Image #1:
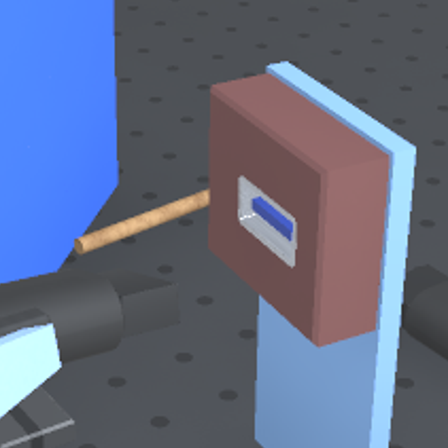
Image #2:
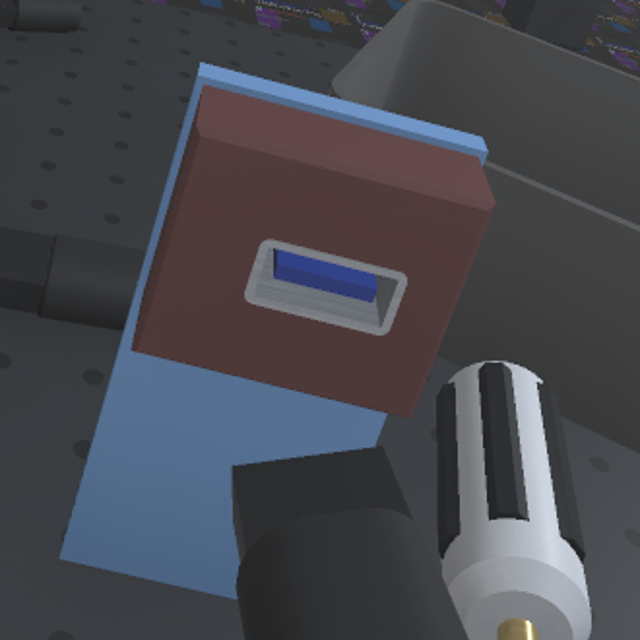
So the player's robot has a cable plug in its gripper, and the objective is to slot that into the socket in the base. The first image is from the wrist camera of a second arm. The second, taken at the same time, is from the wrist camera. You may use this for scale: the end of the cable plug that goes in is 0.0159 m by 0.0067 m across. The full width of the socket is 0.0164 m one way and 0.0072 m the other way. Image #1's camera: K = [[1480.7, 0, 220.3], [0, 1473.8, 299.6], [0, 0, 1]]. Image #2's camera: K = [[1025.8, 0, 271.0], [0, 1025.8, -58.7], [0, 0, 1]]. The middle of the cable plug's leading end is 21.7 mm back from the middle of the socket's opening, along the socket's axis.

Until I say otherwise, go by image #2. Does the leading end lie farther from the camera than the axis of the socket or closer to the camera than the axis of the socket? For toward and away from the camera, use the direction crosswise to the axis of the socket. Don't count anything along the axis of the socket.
farther
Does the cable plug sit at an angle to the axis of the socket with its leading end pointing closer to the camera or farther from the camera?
farther
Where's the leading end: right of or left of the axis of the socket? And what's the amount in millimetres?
3 mm left
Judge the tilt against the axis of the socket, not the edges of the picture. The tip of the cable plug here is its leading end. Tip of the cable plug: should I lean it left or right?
Right.
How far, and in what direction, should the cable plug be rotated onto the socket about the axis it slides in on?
16.1 degrees clockwise
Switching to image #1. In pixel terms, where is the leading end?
[150, 294]
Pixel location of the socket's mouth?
[266, 220]
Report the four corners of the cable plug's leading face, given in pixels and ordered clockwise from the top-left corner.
[120, 267], [178, 283], [180, 323], [123, 306]
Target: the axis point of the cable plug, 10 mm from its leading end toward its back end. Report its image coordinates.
[99, 307]
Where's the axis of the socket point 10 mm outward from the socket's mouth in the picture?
[213, 234]
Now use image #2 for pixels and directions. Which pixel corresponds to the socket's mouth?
[325, 287]
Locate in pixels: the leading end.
[307, 482]
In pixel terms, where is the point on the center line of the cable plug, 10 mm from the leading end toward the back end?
[329, 557]
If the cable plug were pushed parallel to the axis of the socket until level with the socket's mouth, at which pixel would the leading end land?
[303, 343]
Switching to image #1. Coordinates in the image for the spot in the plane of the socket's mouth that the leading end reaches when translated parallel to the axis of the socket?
[264, 263]
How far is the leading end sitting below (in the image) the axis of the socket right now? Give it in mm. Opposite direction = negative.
7
